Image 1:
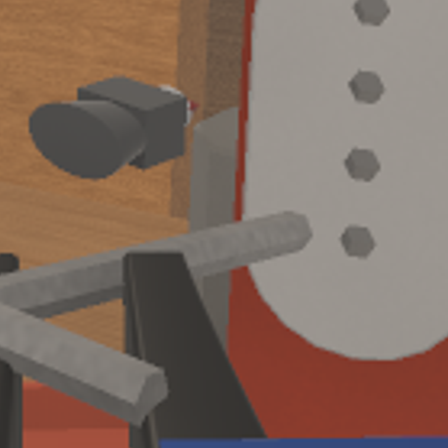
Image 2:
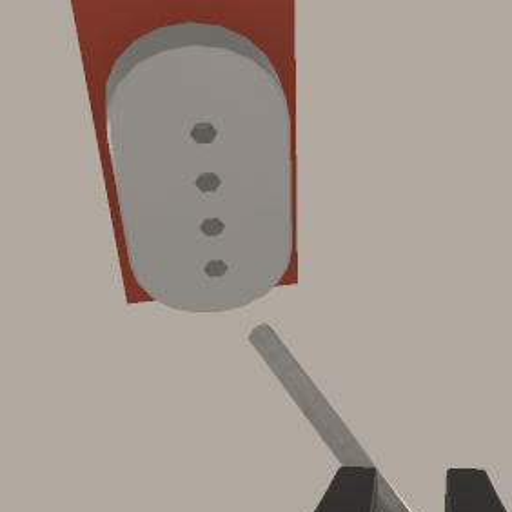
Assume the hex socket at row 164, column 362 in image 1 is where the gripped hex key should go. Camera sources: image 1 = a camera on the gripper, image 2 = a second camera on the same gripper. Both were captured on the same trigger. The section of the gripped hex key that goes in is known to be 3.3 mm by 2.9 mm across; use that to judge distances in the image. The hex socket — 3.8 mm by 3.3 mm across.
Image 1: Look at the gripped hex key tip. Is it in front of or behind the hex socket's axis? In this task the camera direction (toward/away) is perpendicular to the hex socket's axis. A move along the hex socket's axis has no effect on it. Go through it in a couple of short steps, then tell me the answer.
Image 1: leading end at [297, 230], hex socket at [362, 164]
Image 2: leading end at [258, 331], hex socket at [208, 182]
Let g be the gap along the axis, d the offset away from image 1's camera, and s the offset to the right in image 1
s ≈ -3.8 mm
In image 1 it looks 6.9 mm out along the axis: 0.34 g + 0.94 d + 0.03 s = 6.9
In image 2 it looks 19.0 mm out along the axis: 0.56 g - 0.79 d - 0.24 s = 19.0
Solving: g = 28.4 mm, d = -2.8 mm
Final answer: In front
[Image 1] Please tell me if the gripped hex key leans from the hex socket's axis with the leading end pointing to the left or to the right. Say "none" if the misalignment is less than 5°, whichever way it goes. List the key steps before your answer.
Leading end at [297, 230]
30 mm back along its center line: [84, 281]
If it were straight, that would be at [237, 401]
The difference has a component of 184.2 px to the left
At about 15.03 px/mm, that's 184.2 / 15.03 = 12.3 mm
Its back end leans asin(12.3 / 30) = 24° that way, so its leading end points to the right
Final answer: Right
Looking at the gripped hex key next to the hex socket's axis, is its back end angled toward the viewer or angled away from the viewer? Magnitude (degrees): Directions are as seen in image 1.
Toward, 5°
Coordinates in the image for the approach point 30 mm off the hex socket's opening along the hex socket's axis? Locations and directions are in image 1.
[329, 286]
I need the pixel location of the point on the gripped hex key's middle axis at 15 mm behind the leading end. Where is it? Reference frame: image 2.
[325, 421]
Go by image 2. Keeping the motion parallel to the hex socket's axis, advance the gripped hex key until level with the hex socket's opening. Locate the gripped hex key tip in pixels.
[231, 200]
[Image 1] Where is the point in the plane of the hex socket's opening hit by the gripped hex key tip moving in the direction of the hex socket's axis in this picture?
[333, 126]
